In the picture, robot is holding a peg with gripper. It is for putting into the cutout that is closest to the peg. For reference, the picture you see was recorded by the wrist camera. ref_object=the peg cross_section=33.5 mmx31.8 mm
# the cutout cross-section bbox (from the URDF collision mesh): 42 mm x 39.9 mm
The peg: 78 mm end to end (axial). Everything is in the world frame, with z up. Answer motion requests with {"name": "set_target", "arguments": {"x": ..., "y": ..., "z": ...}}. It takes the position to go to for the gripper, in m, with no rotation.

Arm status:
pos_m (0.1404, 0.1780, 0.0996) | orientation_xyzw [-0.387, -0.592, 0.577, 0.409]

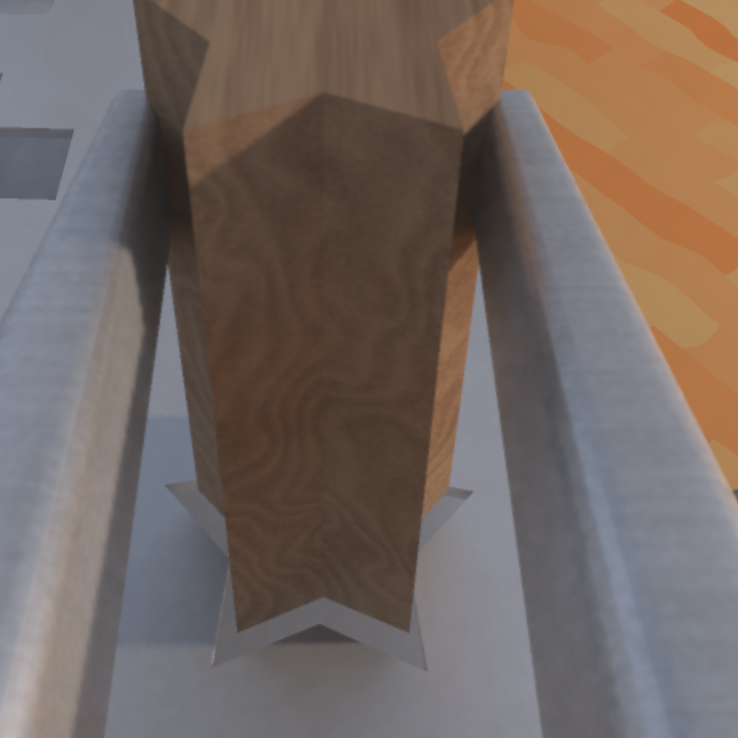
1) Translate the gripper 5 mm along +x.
{"name": "set_target", "arguments": {"x": 0.1454, "y": 0.1780, "z": 0.0996}}
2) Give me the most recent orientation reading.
[-0.387, -0.592, 0.577, 0.409]
